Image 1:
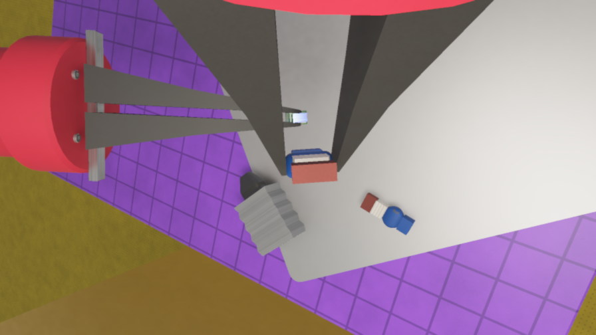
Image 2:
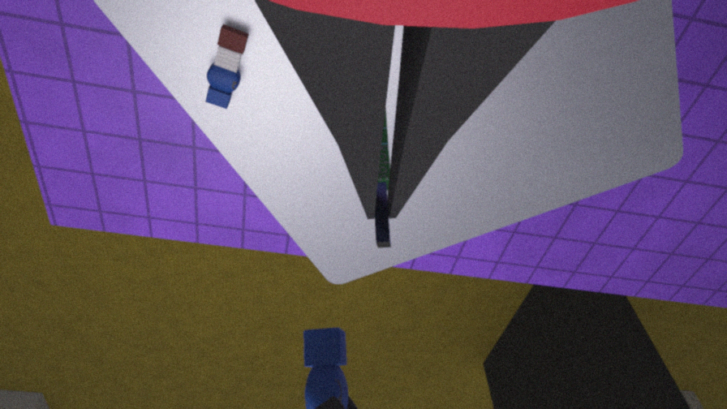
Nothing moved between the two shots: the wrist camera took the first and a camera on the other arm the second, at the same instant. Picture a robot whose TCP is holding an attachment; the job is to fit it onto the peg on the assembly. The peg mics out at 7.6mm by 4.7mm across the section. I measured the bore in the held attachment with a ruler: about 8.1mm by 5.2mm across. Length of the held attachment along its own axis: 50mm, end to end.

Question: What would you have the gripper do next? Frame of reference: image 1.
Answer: Shift the attachment 1 mm to the left and 21 mm toward the top of the picture. Then slide it straight on.
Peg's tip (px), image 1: x=300, y=117
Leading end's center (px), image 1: x=306, y=160
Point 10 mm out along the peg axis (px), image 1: x=301, y=117
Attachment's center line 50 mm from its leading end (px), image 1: x=314, y=173
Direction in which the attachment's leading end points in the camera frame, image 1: [-0.03, -0.11, 0.99]
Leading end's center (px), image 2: x=325, y=330
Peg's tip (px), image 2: x=383, y=244
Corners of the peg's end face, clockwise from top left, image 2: x=376, y=242, x=390, y=241, x=391, y=247, x=377, y=248
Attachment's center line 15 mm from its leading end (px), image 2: x=326, y=380
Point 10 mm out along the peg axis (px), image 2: x=385, y=274
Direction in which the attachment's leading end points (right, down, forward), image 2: [-0.07, -0.93, 0.36]
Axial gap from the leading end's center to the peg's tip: 27 mm
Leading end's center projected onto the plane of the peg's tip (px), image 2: x=323, y=249
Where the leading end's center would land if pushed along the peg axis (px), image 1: x=302, y=155
